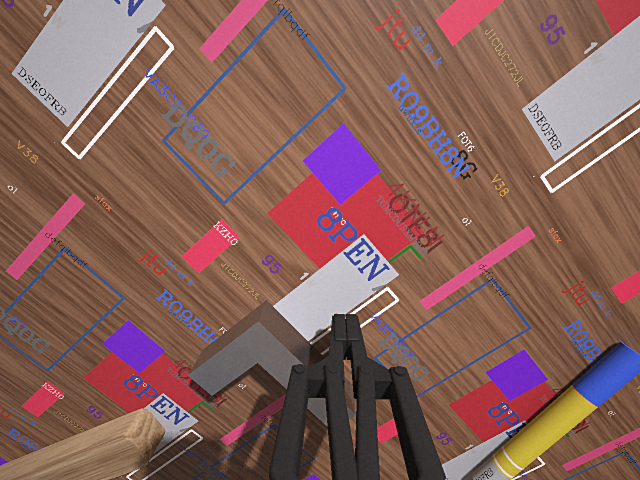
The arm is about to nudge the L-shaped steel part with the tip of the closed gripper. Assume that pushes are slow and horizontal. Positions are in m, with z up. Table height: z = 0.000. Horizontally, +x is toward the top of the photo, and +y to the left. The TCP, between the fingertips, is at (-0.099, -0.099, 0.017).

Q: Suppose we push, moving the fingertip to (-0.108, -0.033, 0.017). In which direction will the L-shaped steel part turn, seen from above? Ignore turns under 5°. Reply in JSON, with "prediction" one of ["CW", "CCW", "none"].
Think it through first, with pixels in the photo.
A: The push goes from (344, 323) to (233, 335).
In the photo, it goes mostly left.
The center of mass is at (277, 362). Projected to the push's height, it's at (275, 368).
The push's line passes above the center of mass.
Pushing left, above the center of mass, turns it counterclockwise.
Answer: {"prediction": "CCW"}

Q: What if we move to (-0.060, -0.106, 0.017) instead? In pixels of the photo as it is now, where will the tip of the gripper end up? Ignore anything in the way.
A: (361, 261)

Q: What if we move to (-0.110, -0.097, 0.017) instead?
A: (341, 339)

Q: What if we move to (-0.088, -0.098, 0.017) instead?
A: (344, 307)
